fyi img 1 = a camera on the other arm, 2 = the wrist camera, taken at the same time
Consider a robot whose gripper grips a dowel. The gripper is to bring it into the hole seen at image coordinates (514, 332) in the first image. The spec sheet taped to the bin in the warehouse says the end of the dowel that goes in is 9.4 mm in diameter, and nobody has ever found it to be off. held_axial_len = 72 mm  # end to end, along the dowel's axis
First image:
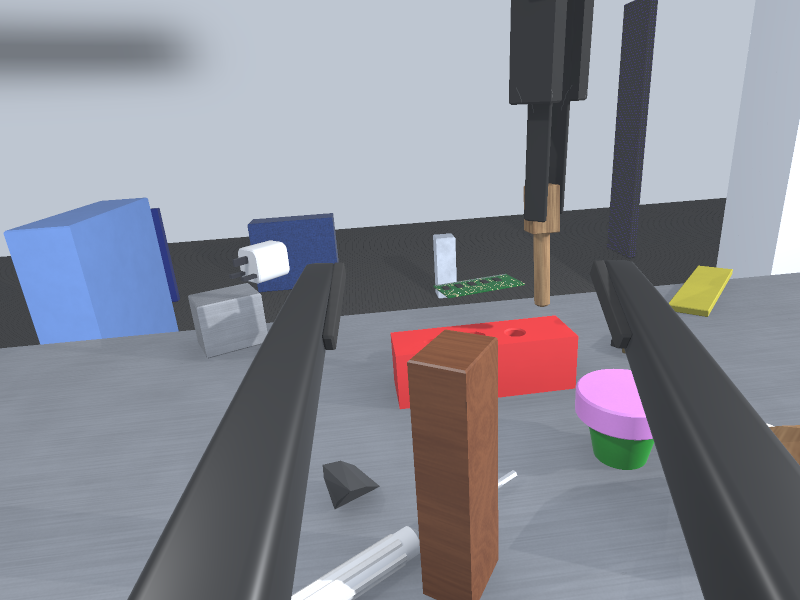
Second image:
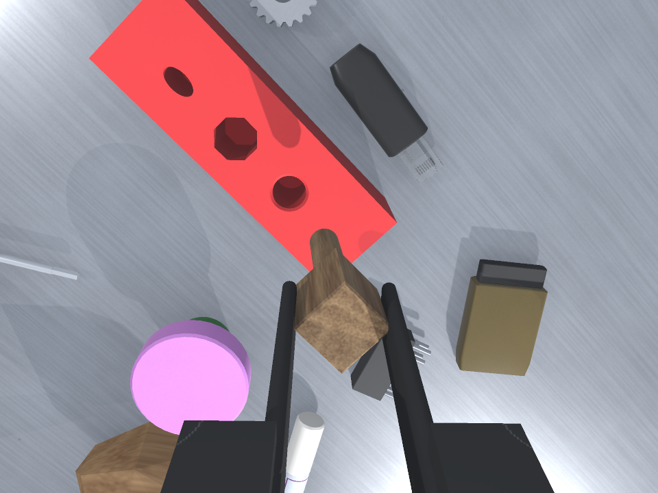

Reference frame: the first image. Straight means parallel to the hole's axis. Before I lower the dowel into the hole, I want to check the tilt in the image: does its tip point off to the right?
Yes
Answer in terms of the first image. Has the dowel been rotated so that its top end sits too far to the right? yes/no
no
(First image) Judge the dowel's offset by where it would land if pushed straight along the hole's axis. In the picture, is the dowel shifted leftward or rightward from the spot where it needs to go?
It's shifted rightward.
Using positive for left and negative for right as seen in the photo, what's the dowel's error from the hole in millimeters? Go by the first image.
-16.0 mm
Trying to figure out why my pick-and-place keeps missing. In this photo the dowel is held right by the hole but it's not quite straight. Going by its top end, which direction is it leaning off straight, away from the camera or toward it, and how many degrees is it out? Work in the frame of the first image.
Away from the camera, 3°
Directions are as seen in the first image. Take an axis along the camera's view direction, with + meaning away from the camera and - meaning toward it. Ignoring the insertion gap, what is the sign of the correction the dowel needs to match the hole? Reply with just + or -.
-
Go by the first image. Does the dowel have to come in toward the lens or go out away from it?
in
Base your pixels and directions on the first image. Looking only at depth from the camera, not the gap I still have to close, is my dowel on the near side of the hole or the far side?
It's on the far side.
